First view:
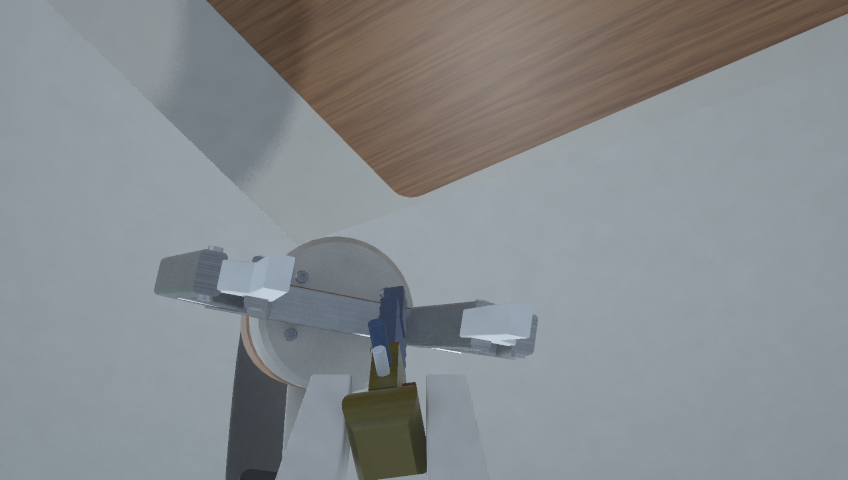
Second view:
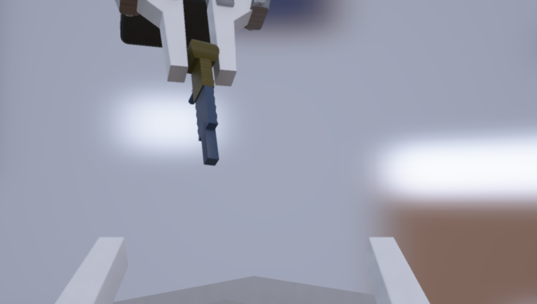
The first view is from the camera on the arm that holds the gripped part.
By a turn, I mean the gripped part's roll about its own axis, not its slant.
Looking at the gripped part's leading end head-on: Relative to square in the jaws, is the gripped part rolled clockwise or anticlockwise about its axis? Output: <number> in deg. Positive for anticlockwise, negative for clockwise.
-9
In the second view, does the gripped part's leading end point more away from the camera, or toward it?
Toward
